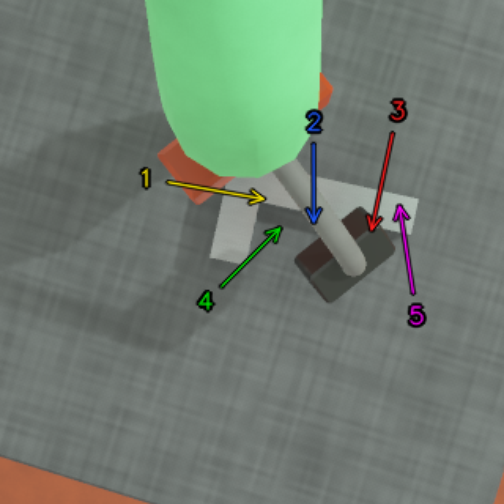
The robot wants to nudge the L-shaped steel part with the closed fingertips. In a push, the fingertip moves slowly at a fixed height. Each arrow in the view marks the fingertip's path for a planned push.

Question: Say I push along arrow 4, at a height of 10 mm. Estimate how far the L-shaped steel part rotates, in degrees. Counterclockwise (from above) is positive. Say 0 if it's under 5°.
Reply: 0
